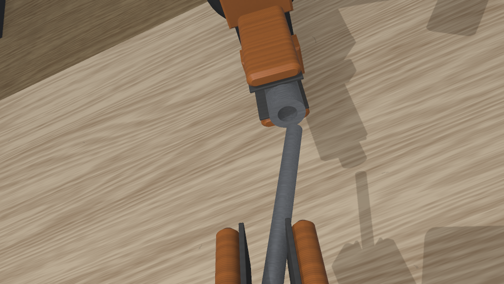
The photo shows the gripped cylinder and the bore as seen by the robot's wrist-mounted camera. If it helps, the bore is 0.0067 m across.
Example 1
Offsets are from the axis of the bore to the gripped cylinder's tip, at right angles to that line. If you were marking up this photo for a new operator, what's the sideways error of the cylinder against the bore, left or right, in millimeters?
Right, 1.1 mm
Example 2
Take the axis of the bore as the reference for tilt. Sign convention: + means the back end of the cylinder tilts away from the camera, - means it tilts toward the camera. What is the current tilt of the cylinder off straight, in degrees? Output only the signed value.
+1.6
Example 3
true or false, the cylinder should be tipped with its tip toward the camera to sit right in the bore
false
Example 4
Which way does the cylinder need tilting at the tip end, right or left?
Left
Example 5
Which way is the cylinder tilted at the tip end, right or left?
Right
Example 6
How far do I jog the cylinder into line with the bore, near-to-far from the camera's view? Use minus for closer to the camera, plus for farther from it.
-1.5 mm
